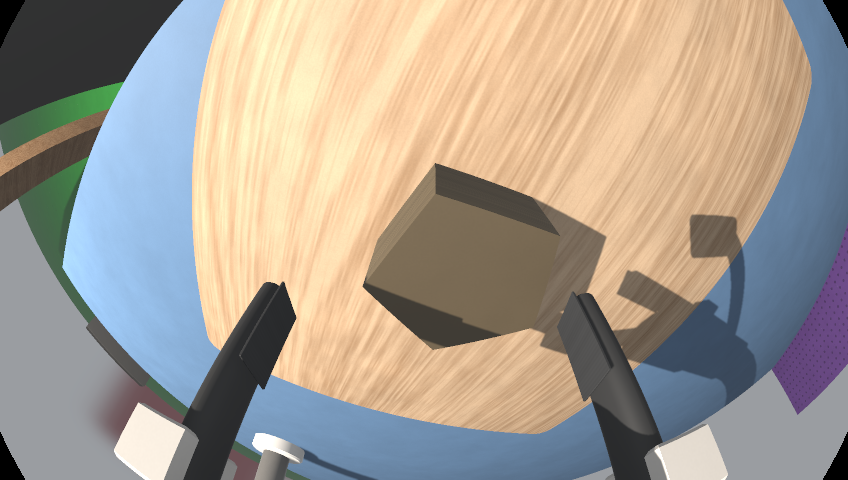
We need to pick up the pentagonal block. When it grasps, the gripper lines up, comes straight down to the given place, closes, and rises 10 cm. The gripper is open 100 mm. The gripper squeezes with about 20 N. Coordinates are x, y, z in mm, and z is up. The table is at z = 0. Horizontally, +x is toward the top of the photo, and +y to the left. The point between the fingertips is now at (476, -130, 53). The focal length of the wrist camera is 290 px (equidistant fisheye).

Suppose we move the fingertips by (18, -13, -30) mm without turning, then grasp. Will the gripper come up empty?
No

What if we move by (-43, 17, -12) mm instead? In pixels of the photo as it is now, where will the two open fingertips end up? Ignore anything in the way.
(294, 344) and (495, 357)

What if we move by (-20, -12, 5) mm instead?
(329, 347) and (578, 350)

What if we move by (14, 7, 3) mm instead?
(260, 274) and (561, 287)

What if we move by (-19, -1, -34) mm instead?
(328, 282) and (532, 289)

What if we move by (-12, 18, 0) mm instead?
(262, 317) and (512, 333)

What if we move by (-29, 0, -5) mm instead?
(313, 341) and (540, 349)

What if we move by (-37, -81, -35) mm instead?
(489, 313) and (639, 306)

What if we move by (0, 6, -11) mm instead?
(288, 281) and (541, 291)
